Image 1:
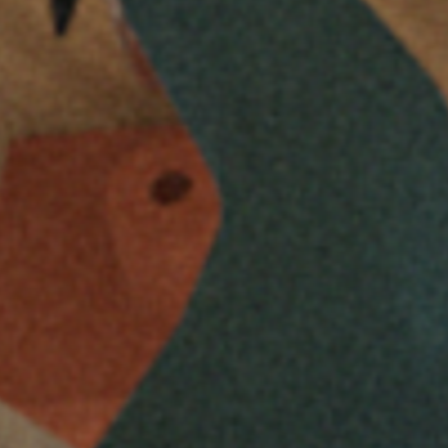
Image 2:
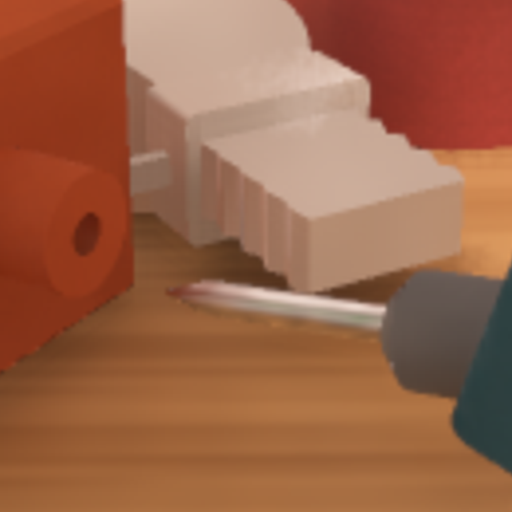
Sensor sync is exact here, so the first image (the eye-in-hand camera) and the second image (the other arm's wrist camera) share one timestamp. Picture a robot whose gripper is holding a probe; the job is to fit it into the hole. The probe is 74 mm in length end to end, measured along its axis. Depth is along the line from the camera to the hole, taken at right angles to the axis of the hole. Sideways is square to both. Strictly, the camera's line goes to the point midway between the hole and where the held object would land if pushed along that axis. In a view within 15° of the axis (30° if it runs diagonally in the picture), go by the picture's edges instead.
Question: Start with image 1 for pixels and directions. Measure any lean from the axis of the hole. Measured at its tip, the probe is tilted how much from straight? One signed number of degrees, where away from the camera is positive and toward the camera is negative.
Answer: +8°

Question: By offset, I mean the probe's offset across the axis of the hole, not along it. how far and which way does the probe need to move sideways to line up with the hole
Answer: 1.0 mm left

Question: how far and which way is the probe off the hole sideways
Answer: 1.0 mm right

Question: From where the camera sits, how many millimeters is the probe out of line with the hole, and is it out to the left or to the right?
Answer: 1.0 mm, to the right

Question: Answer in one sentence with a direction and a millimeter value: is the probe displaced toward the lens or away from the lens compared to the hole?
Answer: It is displaced 3.4 mm away from the lens.
